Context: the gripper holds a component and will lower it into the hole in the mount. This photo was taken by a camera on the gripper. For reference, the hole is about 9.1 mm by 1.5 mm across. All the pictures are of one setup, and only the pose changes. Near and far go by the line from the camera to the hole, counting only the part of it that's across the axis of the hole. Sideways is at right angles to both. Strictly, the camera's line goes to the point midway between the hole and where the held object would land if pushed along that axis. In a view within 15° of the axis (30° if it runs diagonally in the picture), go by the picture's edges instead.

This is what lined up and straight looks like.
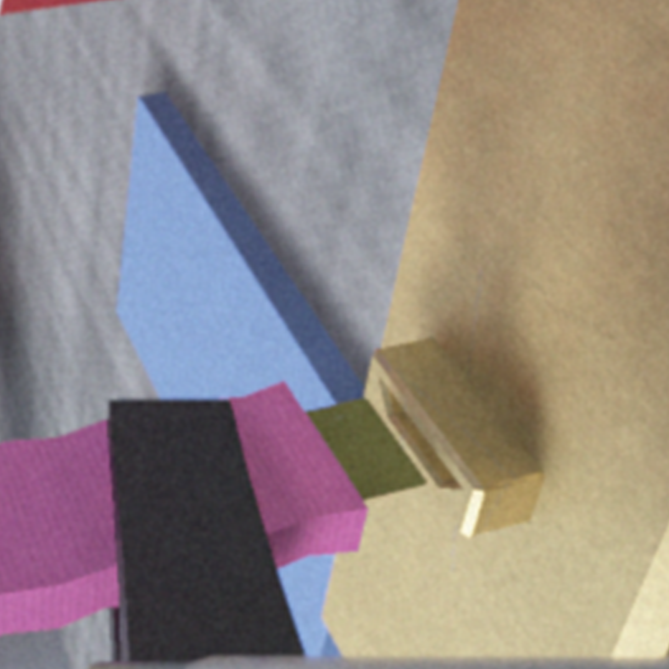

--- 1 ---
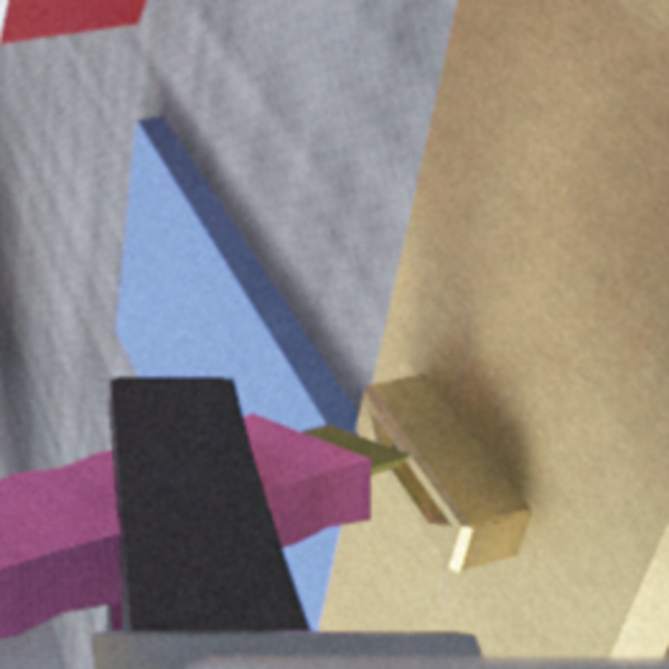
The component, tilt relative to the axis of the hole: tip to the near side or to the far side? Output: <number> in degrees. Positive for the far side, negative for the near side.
15.9
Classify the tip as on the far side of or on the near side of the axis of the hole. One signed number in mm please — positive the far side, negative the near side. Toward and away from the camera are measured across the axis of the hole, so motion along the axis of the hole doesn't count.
2
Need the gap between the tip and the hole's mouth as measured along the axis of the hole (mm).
1 mm

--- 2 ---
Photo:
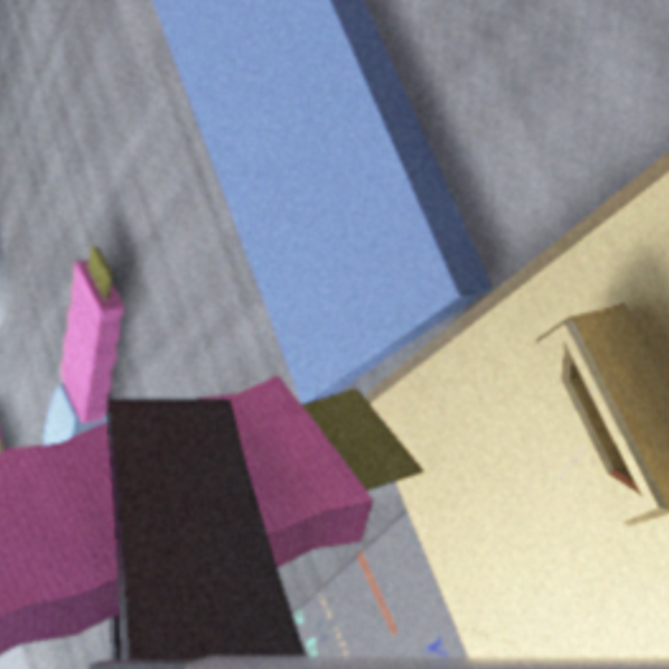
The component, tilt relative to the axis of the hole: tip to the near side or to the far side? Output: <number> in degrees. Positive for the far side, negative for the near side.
2.1
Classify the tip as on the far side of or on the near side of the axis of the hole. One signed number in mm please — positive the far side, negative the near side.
5
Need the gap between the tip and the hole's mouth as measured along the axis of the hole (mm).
12 mm

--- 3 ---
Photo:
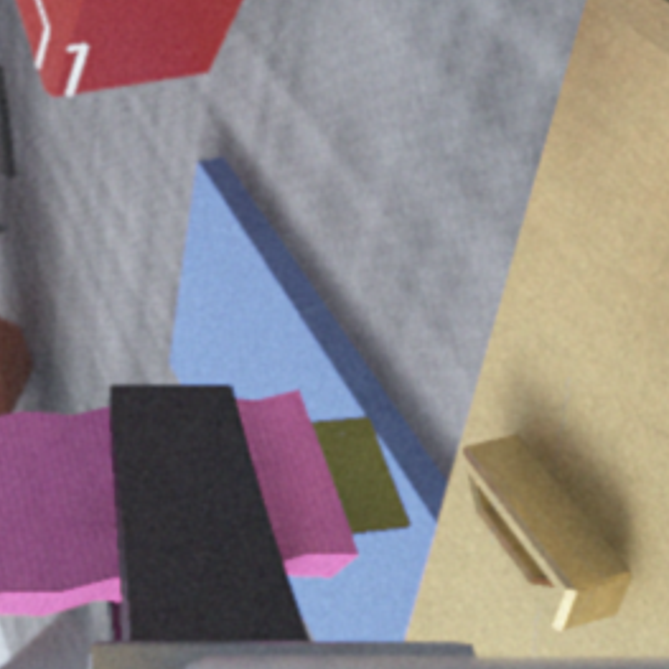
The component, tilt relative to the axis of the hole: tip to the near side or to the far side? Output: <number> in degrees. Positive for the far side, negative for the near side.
7.6
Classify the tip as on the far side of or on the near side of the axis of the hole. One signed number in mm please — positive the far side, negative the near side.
-5
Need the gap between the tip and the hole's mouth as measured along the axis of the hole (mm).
10 mm

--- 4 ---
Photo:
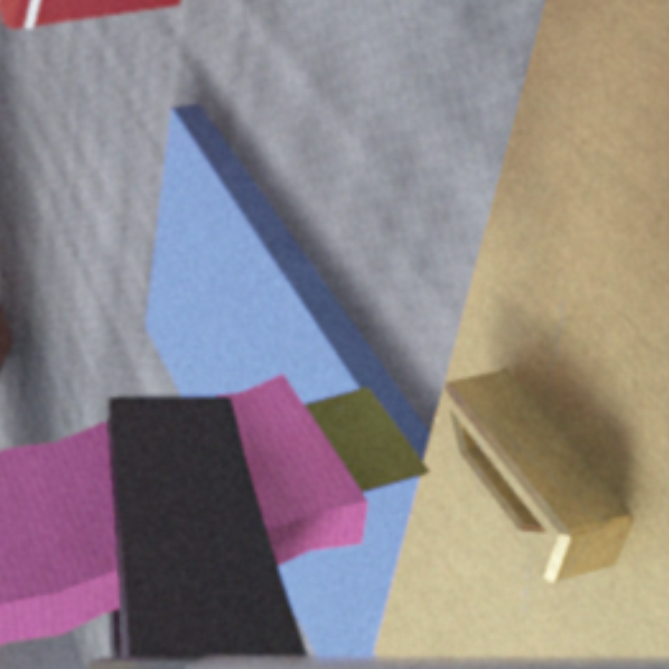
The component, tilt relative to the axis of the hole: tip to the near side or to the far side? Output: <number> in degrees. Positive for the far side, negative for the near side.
-3.0
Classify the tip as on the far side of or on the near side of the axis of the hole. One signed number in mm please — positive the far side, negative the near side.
3
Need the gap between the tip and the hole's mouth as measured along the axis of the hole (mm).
4 mm

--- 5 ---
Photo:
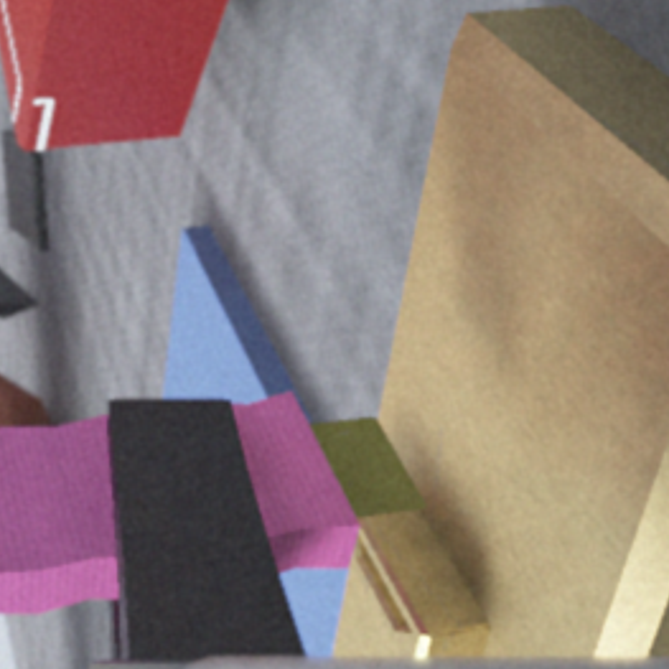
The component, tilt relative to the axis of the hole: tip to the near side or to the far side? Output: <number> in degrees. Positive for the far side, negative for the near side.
0.0
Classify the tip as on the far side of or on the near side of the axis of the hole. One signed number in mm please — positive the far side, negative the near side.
-11
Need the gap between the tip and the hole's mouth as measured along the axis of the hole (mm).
1 mm

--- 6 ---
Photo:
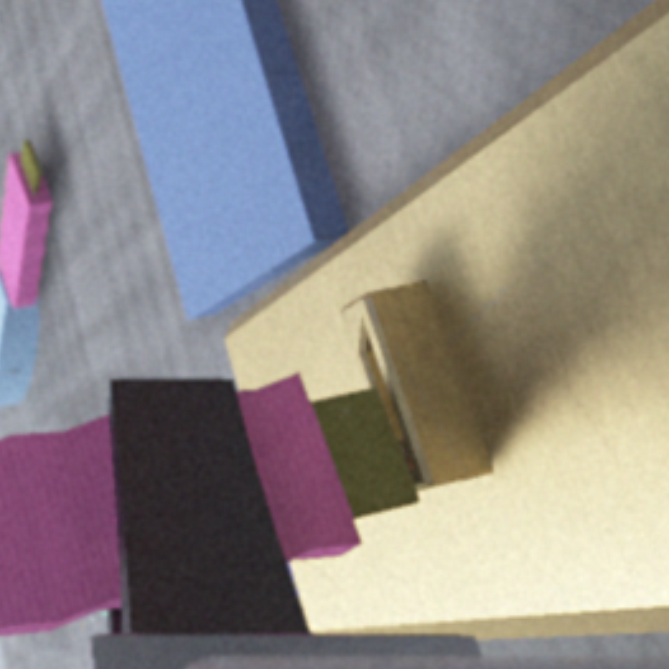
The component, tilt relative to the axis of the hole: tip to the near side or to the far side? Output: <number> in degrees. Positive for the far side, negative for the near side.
0.0
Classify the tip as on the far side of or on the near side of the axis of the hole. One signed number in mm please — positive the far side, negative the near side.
0
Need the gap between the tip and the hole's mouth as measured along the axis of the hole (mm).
0 mm

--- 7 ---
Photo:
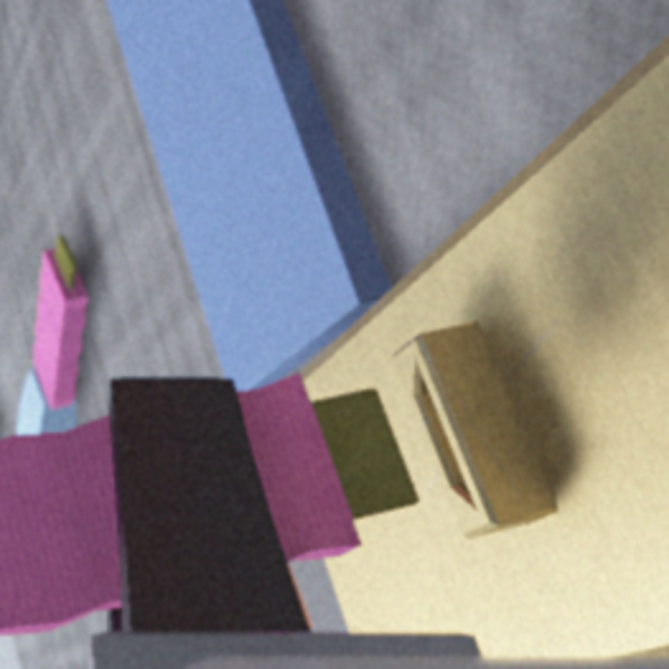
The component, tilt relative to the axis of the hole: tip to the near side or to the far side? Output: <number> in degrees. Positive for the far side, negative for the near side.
-0.1
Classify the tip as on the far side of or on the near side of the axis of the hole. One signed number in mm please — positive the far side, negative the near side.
0
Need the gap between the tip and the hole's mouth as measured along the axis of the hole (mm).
3 mm
